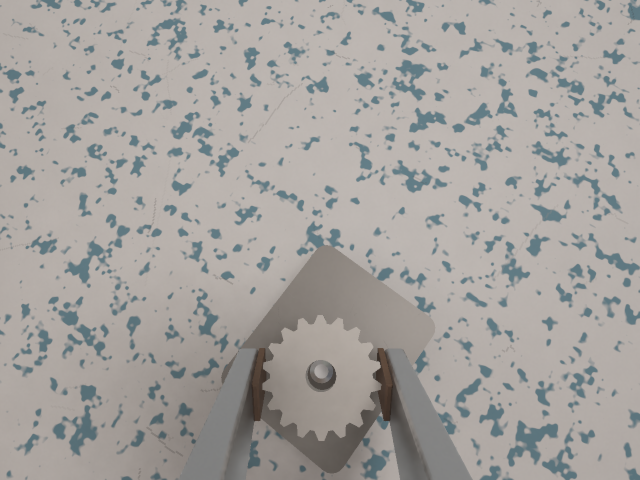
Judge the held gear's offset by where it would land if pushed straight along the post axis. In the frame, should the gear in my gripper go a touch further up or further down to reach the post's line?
up

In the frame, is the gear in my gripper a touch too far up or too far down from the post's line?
down

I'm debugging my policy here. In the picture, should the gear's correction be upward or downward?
Upward
